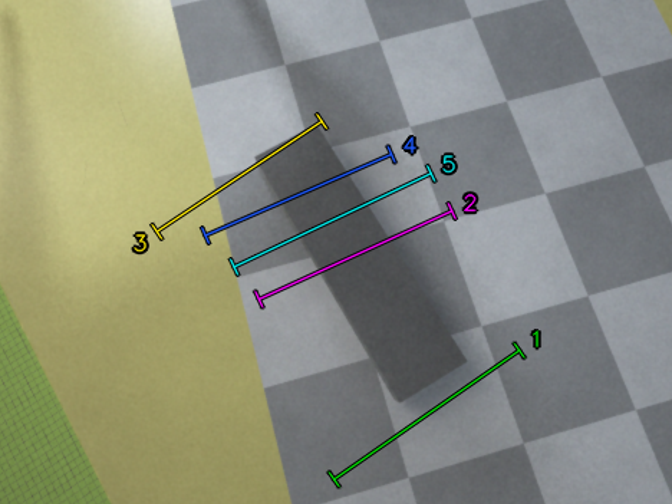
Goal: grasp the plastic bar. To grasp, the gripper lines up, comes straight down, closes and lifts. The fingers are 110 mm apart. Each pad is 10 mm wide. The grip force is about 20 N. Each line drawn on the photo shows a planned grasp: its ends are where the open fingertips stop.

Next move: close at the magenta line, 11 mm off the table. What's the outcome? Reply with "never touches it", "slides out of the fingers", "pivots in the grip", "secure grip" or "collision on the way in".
secure grip
